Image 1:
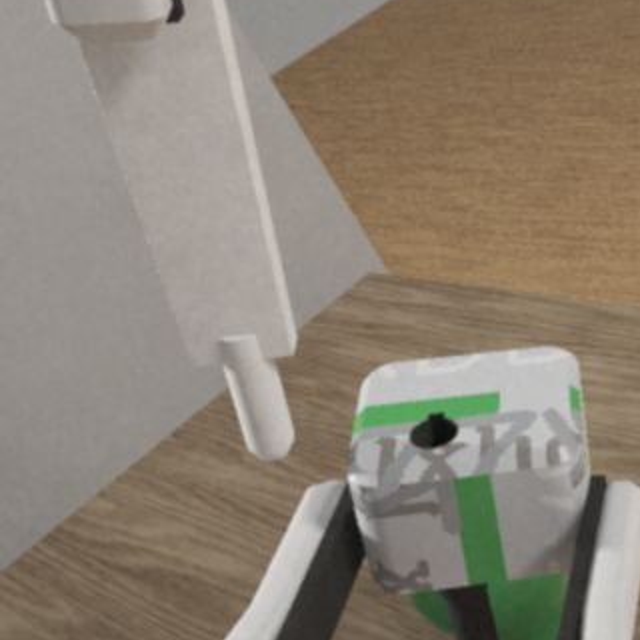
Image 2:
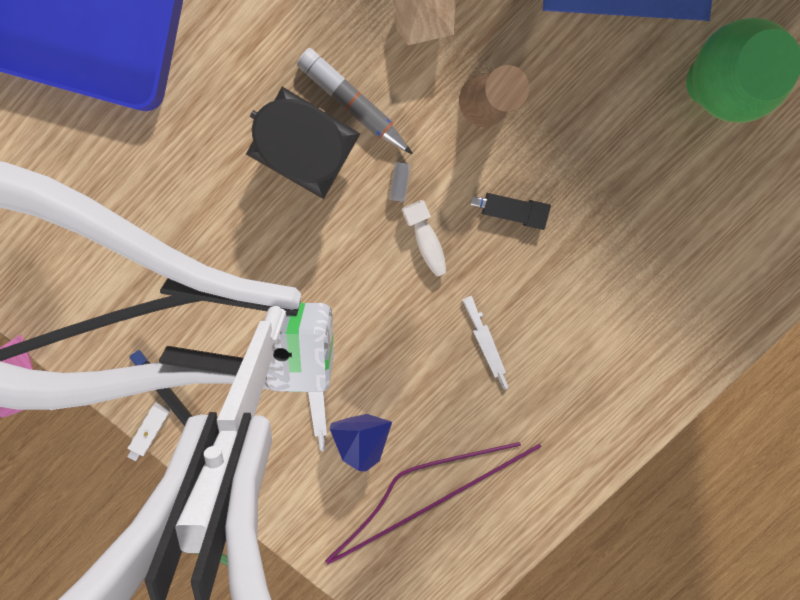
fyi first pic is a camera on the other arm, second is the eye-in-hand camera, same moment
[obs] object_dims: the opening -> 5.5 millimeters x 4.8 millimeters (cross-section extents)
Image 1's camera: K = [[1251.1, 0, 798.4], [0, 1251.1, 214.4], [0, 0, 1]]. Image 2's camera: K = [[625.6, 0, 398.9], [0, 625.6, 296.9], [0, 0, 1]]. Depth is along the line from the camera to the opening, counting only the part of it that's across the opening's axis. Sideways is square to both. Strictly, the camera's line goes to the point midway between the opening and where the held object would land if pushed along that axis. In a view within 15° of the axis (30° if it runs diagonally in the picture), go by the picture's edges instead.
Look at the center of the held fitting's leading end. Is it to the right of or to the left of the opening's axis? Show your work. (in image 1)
Leading end at (274, 450), opening at (434, 432)
Gap along the axis ≈ 0.2 mm
Pushed straight in, it lands at (274, 452)
Its miss has a component of 159.8 px left
Scale that way ≈ 10.56 px/mm
Offset = 159.8 / 10.56 = 15.1 mm
=> Left

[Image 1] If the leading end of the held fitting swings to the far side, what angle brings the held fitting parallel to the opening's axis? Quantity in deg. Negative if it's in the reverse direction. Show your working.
Leading end at (274, 450)
30 mm back along its center line: (201, 194)
If it were straight, that would be at (202, 191)
The difference has a component of 3.0 px to the near side
At about 5.15 px/mm, that's 3.0 / 5.15 = 0.6 mm
Its tail end leans asin(0.6 / 30) = 1° that way, so its leading end points to the far side
=> -1

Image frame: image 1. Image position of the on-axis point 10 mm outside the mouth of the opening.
(419, 354)

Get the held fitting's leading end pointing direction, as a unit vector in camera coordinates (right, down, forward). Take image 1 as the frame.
[-0.01, 0.85, 0.53]

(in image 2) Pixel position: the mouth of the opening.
(281, 354)

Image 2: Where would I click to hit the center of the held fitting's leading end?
(276, 310)

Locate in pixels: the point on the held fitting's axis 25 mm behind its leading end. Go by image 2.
(257, 362)

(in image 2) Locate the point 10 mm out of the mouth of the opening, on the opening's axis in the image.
(275, 375)

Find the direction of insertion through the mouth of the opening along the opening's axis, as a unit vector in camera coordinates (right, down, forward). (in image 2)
[0.00, -0.51, 0.86]

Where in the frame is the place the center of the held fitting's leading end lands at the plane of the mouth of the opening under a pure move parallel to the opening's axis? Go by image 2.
(276, 310)

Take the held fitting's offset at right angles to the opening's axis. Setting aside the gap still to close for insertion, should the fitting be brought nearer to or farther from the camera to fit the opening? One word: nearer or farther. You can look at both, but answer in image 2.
farther

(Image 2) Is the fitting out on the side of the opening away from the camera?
No
